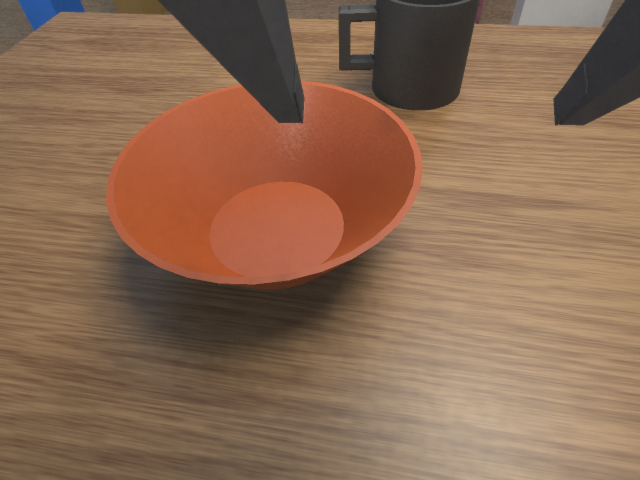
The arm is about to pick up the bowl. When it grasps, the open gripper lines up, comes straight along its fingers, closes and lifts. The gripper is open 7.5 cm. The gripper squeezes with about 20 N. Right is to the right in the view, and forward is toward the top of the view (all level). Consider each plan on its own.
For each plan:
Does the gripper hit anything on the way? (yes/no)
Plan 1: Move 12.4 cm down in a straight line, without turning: yes
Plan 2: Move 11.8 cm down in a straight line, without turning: yes
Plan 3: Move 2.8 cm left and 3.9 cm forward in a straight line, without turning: no
